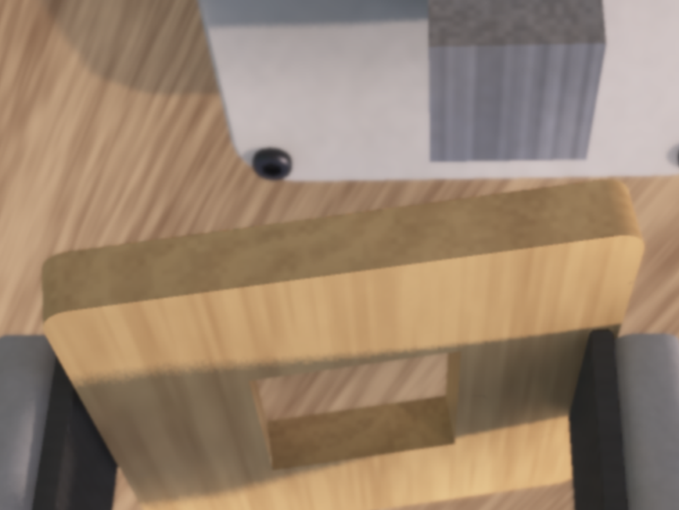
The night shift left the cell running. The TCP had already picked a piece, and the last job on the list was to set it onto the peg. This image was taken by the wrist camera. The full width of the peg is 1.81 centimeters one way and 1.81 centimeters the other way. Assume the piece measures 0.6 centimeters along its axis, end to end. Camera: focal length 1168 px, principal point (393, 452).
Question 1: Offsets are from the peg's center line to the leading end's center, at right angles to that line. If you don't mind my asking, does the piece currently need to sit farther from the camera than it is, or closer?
farther
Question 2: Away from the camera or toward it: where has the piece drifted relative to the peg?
Toward it
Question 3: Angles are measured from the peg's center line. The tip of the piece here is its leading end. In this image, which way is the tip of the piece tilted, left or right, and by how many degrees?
Left, 9.1 degrees
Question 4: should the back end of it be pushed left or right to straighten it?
left
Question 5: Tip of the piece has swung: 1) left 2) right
1
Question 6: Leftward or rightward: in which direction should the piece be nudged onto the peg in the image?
Rightward
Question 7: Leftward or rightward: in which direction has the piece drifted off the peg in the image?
Leftward
